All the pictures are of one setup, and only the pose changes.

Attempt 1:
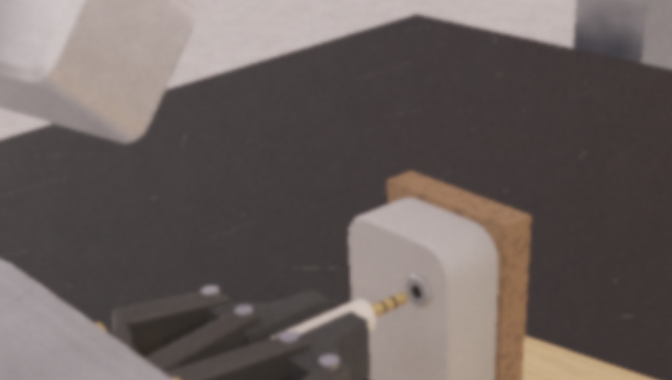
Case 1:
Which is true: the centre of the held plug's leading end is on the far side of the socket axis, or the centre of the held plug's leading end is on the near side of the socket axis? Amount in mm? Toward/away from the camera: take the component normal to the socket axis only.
0 mm

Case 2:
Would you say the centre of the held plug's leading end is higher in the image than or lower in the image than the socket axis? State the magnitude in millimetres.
0 mm

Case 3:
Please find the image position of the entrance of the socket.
[416, 291]

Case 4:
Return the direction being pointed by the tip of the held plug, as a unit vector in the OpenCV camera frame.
[0.79, -0.40, 0.46]

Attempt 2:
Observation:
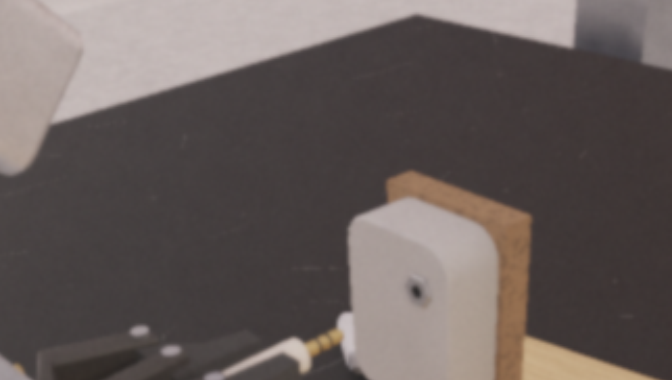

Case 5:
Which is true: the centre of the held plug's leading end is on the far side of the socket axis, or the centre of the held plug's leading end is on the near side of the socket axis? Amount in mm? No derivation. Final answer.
far side, 1 mm

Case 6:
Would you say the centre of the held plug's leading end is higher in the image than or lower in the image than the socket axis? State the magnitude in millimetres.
lower, 2 mm

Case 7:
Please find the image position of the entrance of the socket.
[416, 291]

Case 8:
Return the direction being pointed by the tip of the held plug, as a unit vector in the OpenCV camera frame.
[0.78, -0.43, 0.46]

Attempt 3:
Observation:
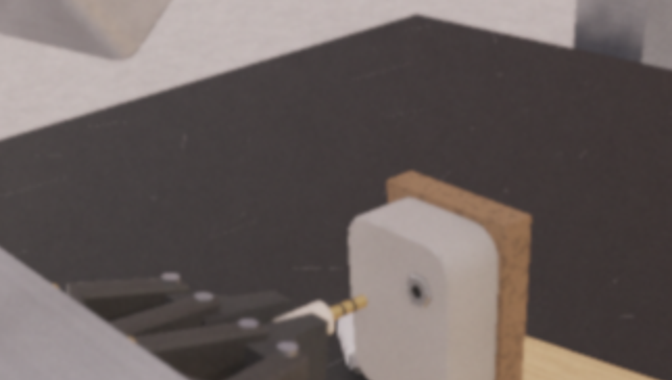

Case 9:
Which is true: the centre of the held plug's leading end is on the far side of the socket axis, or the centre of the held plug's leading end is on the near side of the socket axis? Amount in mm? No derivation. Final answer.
far side, 1 mm

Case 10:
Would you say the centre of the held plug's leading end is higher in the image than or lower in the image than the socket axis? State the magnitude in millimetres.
higher, 4 mm

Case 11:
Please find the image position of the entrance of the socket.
[416, 291]

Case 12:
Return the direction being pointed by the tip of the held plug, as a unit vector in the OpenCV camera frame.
[0.79, -0.40, 0.47]

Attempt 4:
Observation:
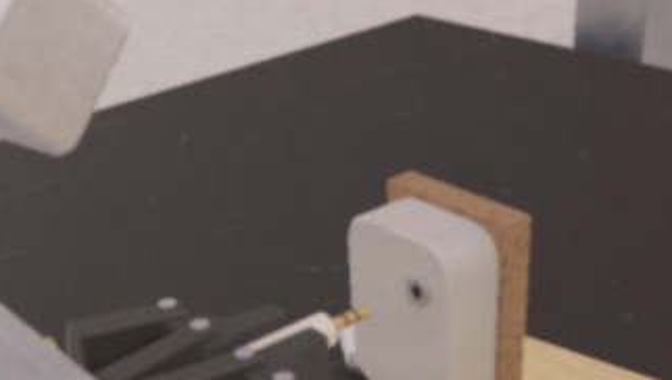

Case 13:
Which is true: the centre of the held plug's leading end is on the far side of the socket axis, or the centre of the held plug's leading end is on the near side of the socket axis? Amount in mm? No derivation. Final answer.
near side, 1 mm

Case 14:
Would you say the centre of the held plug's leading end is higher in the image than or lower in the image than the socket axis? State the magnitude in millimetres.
higher, 1 mm

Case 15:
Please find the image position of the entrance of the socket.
[416, 291]

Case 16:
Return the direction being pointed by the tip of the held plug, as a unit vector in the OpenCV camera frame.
[0.78, -0.41, 0.46]

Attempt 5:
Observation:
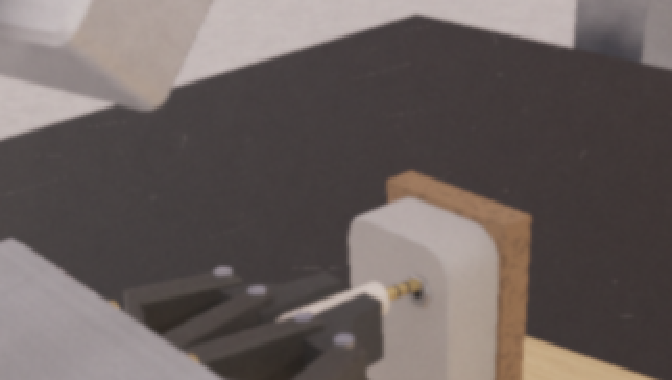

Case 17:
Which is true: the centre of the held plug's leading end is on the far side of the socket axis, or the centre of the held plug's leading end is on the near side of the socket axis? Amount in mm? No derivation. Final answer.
near side, 3 mm

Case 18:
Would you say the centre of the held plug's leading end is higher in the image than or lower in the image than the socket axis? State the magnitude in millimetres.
higher, 2 mm

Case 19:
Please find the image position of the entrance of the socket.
[416, 291]

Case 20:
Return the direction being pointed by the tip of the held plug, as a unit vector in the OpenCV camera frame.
[0.79, -0.36, 0.49]
